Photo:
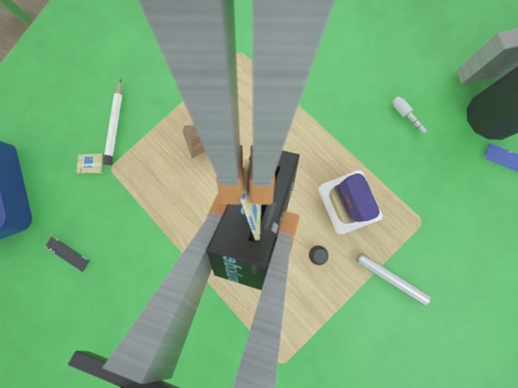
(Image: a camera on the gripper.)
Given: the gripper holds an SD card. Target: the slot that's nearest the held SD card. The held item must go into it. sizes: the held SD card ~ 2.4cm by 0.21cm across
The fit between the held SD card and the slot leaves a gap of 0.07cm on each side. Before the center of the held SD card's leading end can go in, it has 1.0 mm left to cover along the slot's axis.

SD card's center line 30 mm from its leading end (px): (246, 181)
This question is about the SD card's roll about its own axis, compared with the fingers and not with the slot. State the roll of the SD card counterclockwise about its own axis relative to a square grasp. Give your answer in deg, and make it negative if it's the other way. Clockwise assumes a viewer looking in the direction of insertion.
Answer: -2
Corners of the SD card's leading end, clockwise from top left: (257, 201), (260, 201), (259, 239), (255, 240)
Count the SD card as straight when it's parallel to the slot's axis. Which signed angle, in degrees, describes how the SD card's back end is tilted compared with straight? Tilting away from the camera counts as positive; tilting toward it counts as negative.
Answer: +3°
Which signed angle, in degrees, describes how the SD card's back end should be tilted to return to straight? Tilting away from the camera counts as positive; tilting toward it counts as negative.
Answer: -3°
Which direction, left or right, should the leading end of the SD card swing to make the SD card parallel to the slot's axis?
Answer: Left
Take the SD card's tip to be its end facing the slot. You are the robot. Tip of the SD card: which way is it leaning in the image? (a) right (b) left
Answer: a
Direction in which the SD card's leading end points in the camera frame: [0.18, 0.63, 0.75]
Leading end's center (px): (258, 219)
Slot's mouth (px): (258, 220)
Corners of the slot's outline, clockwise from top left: (262, 200), (268, 202), (254, 242), (247, 240)
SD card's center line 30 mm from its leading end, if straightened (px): (259, 183)
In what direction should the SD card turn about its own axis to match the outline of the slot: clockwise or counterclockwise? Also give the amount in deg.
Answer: Clockwise, 16 deg
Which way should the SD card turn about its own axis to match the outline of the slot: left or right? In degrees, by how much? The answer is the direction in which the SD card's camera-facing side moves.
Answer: Left, 16 deg
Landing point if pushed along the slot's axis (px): (258, 220)
